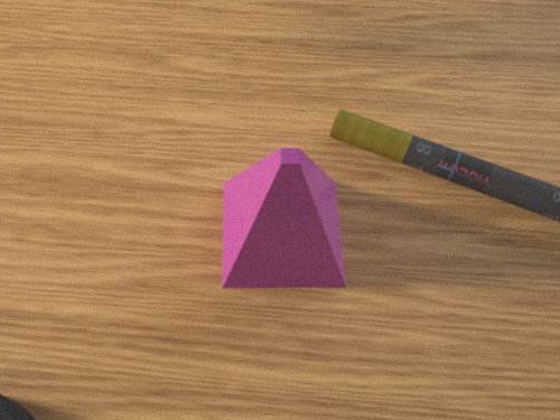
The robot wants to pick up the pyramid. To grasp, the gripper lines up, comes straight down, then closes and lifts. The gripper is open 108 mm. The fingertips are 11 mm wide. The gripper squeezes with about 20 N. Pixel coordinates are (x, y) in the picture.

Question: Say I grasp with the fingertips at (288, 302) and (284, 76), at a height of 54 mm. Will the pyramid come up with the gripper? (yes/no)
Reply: yes
